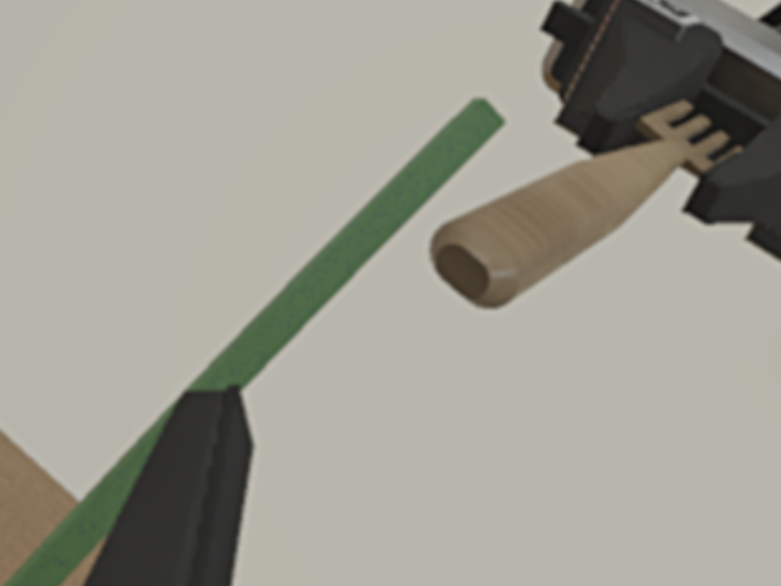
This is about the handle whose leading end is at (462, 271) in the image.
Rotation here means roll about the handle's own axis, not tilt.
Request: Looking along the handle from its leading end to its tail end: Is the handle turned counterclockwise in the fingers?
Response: no
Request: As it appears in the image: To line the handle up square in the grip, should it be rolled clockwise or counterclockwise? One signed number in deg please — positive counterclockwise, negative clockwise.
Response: +10
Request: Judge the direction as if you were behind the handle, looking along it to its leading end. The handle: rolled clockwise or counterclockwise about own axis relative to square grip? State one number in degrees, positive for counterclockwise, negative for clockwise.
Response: +10
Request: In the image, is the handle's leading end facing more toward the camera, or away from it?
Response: toward
